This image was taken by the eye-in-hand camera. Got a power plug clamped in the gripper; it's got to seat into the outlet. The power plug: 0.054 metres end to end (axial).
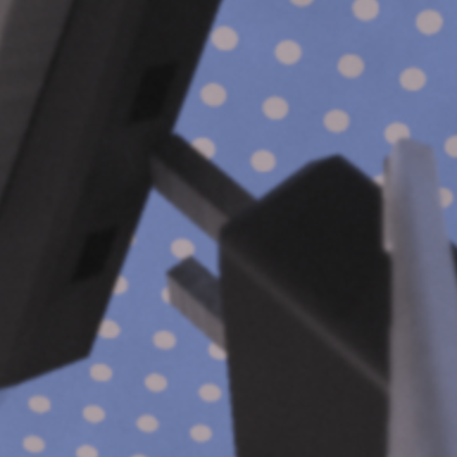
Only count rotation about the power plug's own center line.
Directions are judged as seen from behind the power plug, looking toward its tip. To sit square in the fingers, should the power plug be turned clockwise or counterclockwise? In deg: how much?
26.6 degrees clockwise
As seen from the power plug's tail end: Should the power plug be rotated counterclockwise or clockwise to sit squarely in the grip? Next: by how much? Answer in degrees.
26.6 degrees clockwise
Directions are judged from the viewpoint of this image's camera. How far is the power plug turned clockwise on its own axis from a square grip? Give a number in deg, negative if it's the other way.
-26.6
